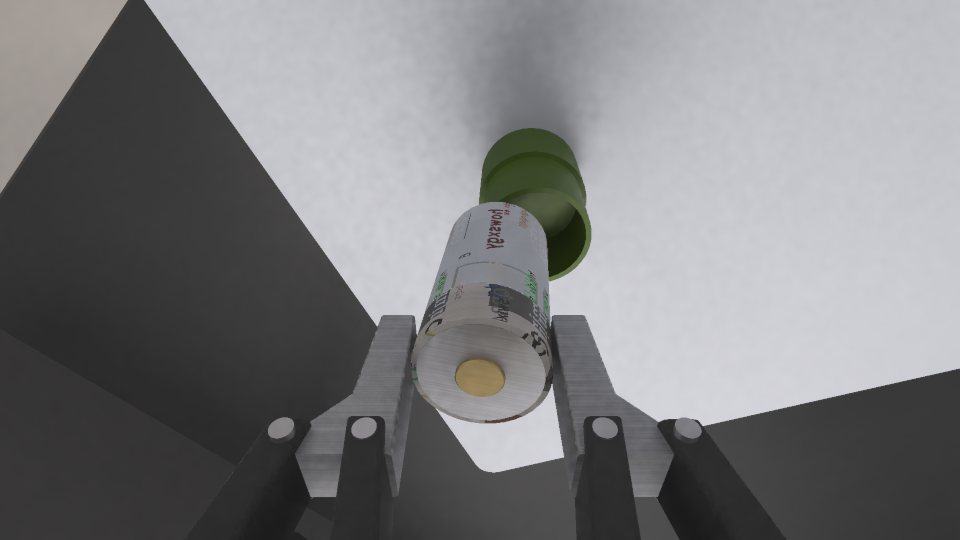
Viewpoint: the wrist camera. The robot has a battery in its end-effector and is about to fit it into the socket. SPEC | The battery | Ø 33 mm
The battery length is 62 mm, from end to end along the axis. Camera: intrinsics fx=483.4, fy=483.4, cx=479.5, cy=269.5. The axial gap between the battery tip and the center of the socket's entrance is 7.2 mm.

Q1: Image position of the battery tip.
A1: (497, 246)

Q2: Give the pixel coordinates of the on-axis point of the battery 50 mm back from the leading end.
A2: (484, 344)

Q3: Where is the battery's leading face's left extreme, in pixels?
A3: (449, 247)

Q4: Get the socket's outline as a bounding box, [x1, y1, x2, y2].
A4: [486, 192, 585, 279]

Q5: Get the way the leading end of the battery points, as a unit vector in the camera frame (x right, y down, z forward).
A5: [0.10, -0.53, 0.85]

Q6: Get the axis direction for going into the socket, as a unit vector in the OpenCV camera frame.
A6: [0.04, -0.55, 0.83]

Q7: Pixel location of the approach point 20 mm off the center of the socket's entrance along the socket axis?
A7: (539, 270)

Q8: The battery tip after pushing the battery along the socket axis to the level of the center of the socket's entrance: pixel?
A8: (497, 236)

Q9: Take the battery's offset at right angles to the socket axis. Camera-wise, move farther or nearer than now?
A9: Farther

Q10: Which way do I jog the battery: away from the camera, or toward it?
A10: away

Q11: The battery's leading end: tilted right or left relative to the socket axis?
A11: right

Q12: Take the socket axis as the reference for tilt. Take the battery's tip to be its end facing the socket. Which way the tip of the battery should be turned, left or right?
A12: It should be turned to the left.

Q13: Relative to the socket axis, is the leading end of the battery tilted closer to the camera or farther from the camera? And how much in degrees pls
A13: farther, 2°

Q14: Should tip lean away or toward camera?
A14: toward

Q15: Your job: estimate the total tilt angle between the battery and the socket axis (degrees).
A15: 3°
